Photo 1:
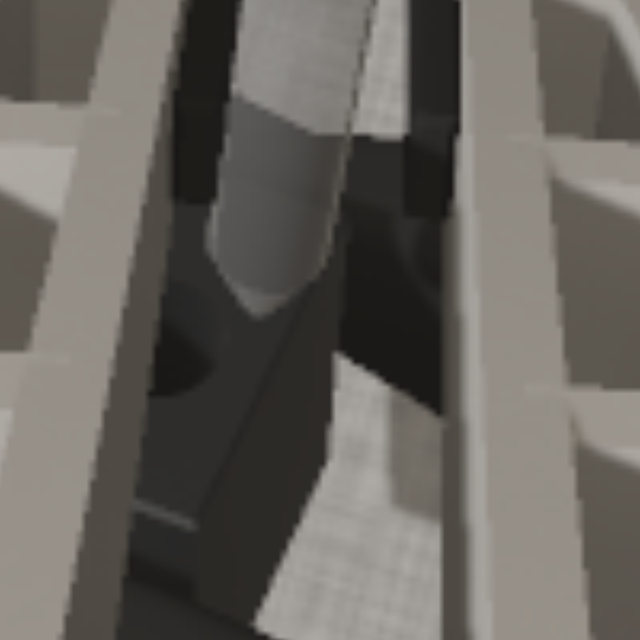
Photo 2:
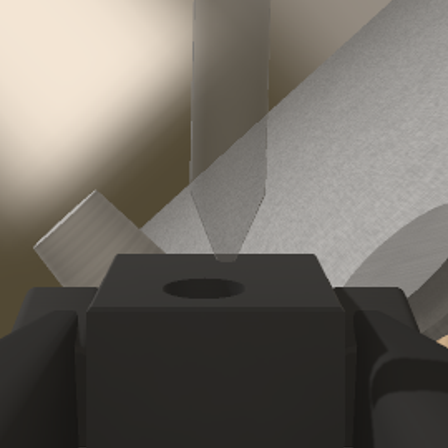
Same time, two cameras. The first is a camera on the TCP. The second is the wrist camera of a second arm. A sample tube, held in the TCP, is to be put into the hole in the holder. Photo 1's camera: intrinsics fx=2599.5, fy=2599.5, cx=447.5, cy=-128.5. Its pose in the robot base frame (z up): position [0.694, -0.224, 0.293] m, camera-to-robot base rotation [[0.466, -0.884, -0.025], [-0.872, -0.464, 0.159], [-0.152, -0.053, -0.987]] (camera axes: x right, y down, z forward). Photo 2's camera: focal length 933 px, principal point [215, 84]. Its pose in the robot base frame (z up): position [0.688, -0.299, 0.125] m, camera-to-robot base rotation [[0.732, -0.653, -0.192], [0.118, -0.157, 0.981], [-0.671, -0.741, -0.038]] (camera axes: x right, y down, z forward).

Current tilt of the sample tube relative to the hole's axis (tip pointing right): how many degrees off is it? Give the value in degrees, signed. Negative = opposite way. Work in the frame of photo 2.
-1
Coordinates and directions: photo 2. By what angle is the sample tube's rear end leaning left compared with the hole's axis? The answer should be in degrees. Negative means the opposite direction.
-1
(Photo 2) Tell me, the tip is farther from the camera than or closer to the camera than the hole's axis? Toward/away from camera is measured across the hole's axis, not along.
Closer
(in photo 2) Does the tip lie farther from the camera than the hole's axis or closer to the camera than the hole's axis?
Closer
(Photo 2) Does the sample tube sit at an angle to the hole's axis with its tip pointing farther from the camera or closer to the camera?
Farther
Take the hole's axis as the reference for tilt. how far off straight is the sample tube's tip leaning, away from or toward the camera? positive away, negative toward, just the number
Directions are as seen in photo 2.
+3°
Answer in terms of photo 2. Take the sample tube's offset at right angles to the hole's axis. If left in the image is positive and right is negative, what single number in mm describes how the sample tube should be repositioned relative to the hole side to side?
+3 mm
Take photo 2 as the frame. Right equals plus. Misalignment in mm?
3 mm
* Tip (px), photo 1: [258, 303]
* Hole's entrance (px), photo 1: [155, 337]
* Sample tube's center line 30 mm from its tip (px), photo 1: [300, 45]
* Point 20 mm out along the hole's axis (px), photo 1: [155, 176]
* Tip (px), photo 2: [225, 259]
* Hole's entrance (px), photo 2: [204, 288]
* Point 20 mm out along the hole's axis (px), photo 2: [204, 126]
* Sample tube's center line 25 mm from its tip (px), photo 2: [231, 43]
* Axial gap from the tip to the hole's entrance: 5 mm
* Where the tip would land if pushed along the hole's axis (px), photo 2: [225, 303]
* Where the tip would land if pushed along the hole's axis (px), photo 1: [257, 341]
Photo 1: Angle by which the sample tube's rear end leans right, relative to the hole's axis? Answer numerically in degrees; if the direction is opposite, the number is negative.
4
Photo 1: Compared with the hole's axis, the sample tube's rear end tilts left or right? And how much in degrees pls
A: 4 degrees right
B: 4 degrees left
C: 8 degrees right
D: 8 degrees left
A
